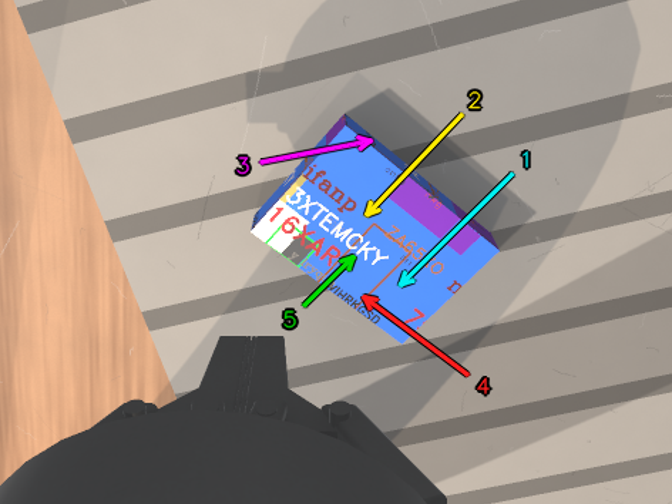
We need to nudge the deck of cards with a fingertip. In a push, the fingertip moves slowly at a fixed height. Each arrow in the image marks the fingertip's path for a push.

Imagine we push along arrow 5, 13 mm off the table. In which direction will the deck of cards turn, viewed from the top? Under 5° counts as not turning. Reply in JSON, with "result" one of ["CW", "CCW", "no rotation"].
{"result": "no rotation"}
